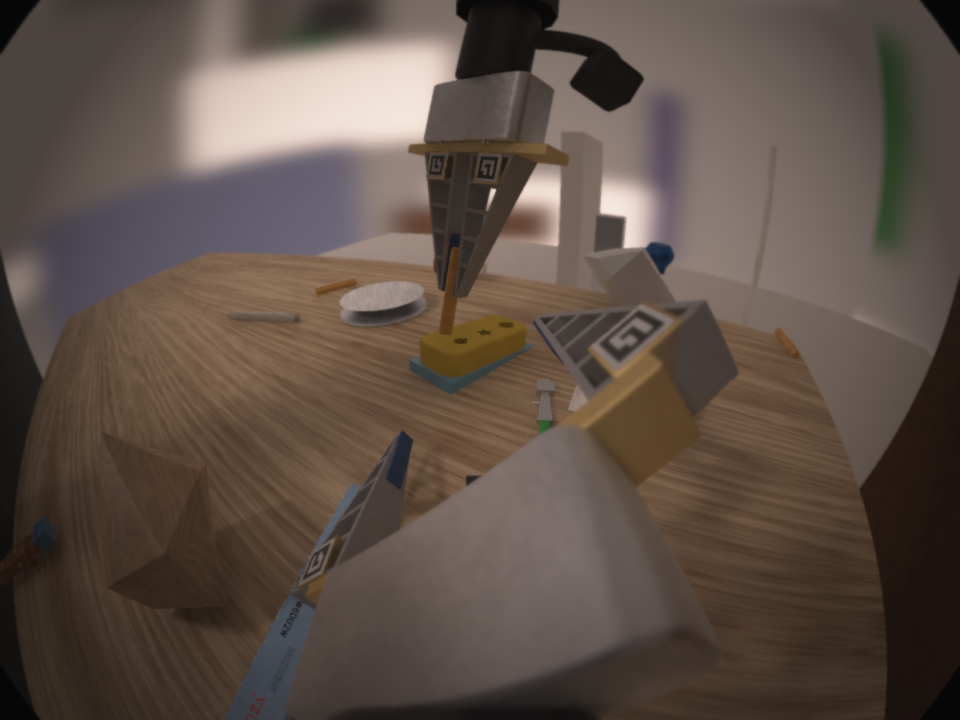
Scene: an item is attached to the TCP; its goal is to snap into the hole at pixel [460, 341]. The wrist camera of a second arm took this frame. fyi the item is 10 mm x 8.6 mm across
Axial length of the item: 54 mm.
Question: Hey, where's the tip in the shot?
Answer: (445, 332)
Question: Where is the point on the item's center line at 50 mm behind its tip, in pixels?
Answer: (457, 254)
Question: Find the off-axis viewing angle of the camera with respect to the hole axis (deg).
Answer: 66.6°
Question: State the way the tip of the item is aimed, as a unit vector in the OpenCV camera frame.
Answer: [-0.18, 0.89, 0.41]
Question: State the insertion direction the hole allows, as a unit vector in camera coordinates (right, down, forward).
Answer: [-0.04, 0.89, 0.44]
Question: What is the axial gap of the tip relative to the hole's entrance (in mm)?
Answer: 8 mm
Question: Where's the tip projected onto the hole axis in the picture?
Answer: (460, 329)
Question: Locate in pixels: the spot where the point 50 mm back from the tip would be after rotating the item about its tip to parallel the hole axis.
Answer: (446, 253)
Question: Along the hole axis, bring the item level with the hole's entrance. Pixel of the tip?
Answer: (445, 344)
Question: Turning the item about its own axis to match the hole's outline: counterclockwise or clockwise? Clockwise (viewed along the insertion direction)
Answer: clockwise
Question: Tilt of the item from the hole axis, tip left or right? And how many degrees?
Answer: left, 7.8°
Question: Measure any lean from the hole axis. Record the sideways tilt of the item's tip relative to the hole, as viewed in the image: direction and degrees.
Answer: Left, 7.8°
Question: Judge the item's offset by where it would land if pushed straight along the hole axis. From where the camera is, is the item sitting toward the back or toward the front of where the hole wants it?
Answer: front
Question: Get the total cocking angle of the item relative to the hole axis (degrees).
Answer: 7.9°
